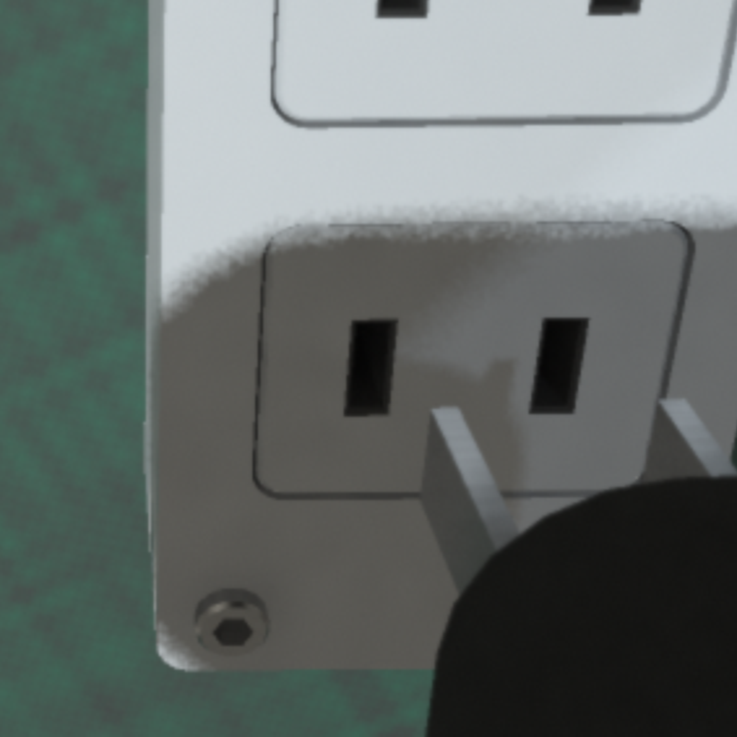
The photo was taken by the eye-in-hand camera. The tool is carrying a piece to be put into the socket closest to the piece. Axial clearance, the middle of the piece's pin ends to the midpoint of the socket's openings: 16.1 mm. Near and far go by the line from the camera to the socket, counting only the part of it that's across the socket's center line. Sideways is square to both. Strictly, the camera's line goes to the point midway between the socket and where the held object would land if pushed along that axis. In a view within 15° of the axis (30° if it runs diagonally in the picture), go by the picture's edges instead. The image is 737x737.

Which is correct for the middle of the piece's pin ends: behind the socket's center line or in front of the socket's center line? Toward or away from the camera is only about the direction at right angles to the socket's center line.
In front
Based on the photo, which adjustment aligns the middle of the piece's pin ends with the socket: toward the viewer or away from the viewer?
Away
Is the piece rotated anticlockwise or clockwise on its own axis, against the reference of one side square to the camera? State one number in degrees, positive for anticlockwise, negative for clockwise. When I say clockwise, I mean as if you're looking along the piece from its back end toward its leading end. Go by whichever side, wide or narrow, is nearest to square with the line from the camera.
-30
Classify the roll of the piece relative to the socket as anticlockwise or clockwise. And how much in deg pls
1° clockwise
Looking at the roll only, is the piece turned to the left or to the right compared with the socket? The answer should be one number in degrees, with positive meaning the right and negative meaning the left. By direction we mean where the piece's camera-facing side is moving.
1
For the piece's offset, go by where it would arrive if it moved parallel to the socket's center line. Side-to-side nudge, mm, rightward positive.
-2.8 mm
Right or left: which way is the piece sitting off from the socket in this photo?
right
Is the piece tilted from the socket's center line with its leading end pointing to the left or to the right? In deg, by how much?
3° left
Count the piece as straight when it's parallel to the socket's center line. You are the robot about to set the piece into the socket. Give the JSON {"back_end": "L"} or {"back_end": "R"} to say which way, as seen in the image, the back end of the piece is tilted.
{"back_end": "R"}
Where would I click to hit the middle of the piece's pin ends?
[548, 445]
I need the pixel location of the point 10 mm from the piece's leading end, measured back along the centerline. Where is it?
[618, 570]
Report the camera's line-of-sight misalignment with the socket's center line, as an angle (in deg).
38
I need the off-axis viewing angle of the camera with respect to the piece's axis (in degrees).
42
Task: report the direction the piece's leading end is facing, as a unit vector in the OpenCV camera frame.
[-0.06, -0.43, 0.90]
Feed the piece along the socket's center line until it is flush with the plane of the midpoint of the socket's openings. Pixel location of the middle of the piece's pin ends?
[478, 290]
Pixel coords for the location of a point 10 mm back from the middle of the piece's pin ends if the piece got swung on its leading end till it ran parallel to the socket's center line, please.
[605, 572]
